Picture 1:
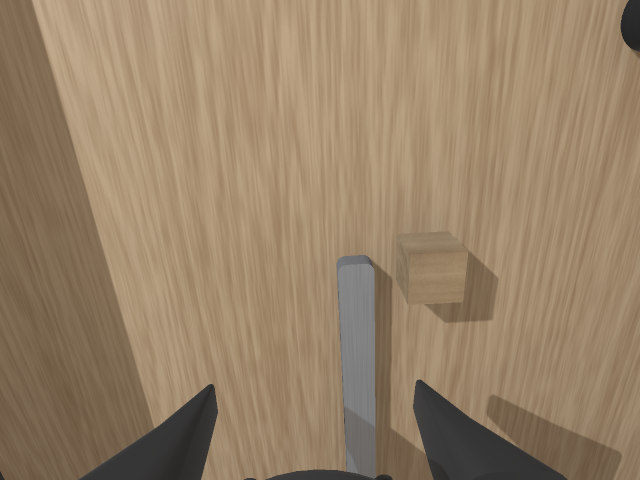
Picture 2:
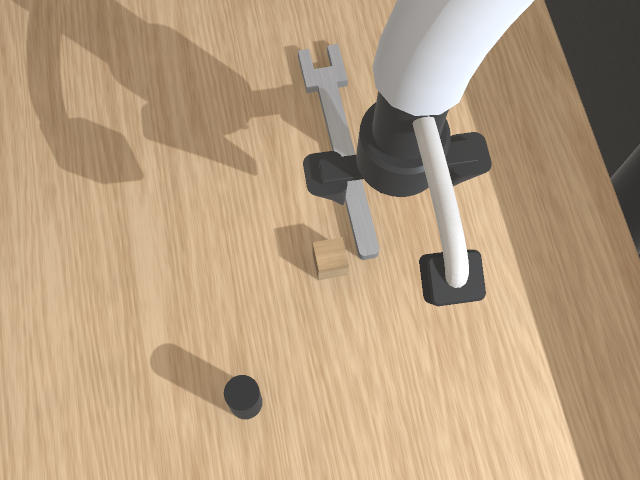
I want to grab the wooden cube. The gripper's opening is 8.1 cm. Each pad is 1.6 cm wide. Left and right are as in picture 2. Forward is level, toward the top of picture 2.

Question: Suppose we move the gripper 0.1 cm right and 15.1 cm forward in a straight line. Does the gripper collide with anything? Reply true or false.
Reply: false
